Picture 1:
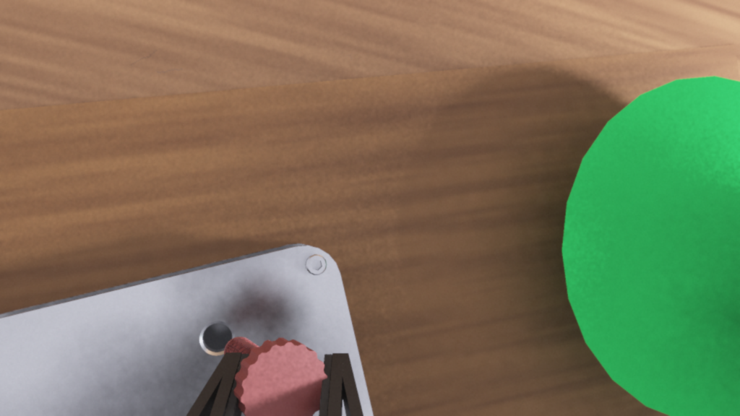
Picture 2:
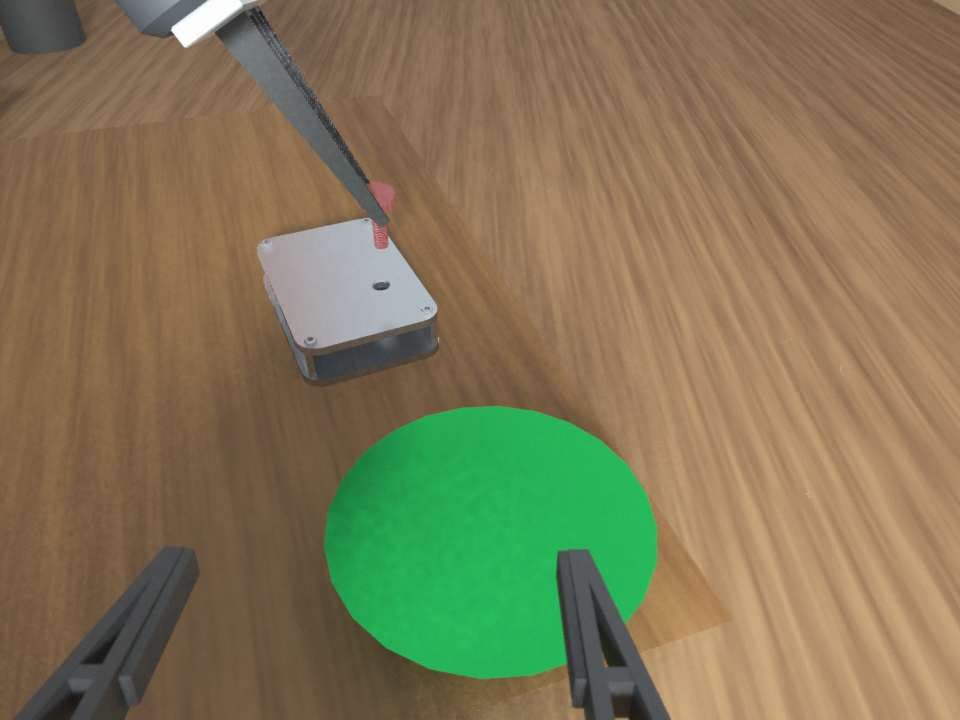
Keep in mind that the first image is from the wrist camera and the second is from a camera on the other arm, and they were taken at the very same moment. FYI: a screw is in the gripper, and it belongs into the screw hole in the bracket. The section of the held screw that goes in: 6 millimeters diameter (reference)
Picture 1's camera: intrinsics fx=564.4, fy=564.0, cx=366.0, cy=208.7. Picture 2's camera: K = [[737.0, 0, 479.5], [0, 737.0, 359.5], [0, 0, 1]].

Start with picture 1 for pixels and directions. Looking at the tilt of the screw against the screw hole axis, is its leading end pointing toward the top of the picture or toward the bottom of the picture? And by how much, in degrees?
1 deg up
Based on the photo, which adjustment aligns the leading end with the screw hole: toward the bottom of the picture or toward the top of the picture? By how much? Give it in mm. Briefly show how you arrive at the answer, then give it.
Leading end at (238, 350), screw hole at (217, 338)
Gap along the axis ≈ 23.3 mm
Pushed straight in, it lands at (238, 330)
Its miss has a component of 7.3 px toward the top of the picture
Scale that way ≈ 4.18 px/mm
Offset = 7.3 / 4.18 = 1.7 mm
Final answer: 1.7 mm down
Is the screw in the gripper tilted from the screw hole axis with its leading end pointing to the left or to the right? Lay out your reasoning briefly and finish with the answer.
Leading end at (238, 350)
20 mm back along its center line: (269, 375)
If it were straight, that would be at (237, 376)
The difference has a component of 32.7 px to the right
At about 6.07 px/mm, that's 32.7 / 6.07 = 5.4 mm
Its back end leans asin(5.4 / 20) = 16° that way, so its leading end points to the left
Final answer: left
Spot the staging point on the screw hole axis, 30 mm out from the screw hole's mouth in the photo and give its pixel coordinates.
(210, 369)
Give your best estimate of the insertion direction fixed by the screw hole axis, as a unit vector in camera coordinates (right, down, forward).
[-0.22, 0.03, 0.98]
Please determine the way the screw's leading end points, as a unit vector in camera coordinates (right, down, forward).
[-0.47, 0.01, 0.88]
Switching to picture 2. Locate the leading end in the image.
(381, 244)
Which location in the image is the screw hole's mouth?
(381, 285)
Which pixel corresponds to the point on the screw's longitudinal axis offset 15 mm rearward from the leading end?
(378, 218)
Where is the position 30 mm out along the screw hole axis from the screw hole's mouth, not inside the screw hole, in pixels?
(374, 225)
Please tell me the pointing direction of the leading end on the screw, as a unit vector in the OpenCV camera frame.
[-0.04, 0.57, 0.82]
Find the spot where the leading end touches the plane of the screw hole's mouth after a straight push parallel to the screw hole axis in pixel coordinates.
(386, 291)
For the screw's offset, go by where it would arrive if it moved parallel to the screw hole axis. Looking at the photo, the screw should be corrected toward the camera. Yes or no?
No
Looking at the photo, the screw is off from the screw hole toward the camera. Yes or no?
Yes
